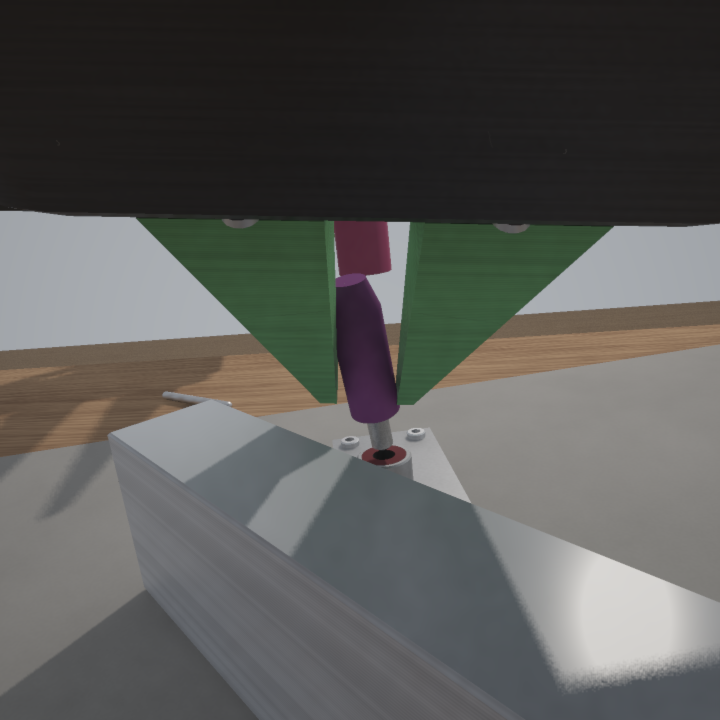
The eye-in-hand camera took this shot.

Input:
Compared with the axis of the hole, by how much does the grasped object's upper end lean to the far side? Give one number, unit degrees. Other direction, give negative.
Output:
-11

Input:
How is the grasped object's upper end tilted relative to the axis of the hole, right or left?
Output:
left

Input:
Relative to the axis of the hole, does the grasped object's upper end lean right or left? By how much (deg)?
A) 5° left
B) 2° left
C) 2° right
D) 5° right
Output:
A

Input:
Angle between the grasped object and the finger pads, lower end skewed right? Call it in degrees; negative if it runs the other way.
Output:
12

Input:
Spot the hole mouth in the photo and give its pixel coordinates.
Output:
(383, 454)

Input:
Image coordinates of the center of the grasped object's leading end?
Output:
(382, 445)

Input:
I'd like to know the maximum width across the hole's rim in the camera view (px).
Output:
23 px

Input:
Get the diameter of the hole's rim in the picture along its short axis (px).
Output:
10 px

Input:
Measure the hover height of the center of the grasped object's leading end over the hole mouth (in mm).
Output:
2.9 mm

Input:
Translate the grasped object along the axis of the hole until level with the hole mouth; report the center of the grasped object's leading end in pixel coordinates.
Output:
(383, 456)

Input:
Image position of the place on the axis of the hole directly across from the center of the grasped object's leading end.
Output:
(382, 444)

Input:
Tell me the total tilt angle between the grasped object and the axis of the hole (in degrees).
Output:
12°
